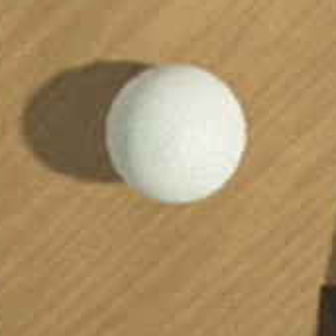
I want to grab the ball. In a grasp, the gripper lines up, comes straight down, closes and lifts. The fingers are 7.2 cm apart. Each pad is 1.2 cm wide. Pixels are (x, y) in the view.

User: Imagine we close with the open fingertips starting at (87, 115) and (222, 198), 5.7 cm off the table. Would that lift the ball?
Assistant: No
